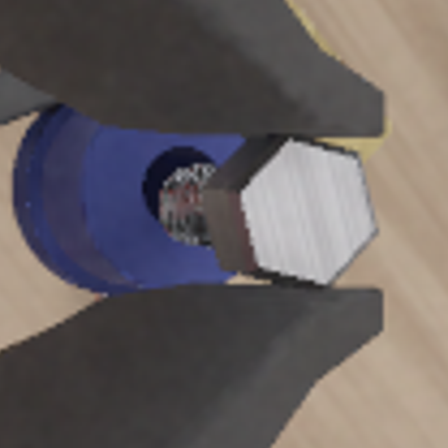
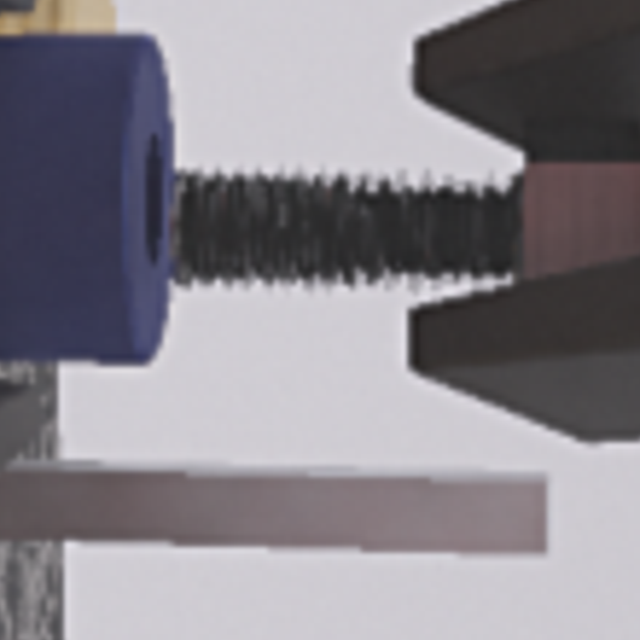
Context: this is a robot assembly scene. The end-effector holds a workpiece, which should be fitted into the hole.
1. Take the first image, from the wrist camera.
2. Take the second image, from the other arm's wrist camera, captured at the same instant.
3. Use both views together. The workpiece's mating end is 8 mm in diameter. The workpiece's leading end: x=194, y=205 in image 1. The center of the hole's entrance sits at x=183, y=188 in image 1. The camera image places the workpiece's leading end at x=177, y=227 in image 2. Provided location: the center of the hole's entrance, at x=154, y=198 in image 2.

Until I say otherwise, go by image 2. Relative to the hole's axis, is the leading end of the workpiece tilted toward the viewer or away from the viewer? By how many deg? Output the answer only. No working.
0°
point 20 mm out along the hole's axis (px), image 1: x=253, y=189
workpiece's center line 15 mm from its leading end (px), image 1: x=248, y=208
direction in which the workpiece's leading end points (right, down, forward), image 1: [-0.39, -0.01, 0.92]
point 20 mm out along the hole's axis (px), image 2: x=478, y=200
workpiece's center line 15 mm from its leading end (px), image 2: x=419, y=231
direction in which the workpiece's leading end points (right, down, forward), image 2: [-0.97, -0.01, 0.22]
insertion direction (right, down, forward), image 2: [-0.97, 0.00, 0.23]
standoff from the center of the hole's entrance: 1 mm
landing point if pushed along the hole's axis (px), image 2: x=154, y=227
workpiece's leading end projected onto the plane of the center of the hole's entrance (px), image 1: x=190, y=205
